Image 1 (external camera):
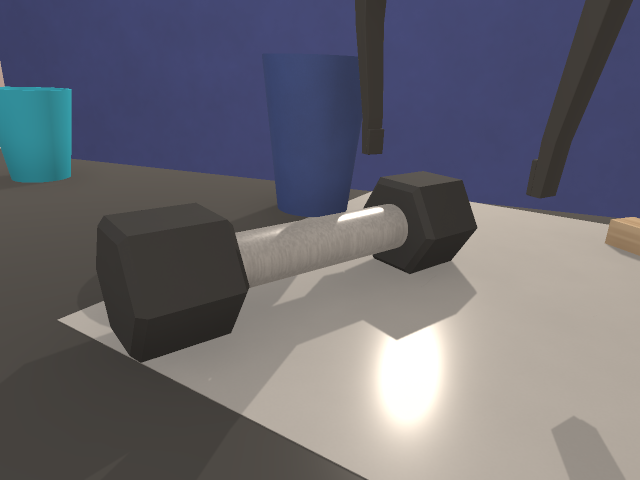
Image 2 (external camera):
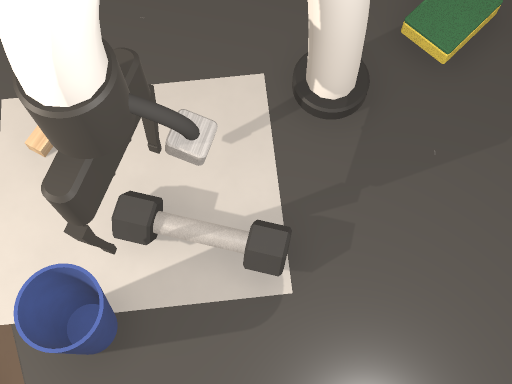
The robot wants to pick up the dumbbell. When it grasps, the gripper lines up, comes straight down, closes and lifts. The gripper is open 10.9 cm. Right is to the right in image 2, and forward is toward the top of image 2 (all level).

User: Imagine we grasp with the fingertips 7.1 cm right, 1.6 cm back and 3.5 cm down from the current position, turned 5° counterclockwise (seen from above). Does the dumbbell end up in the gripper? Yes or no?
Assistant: Yes
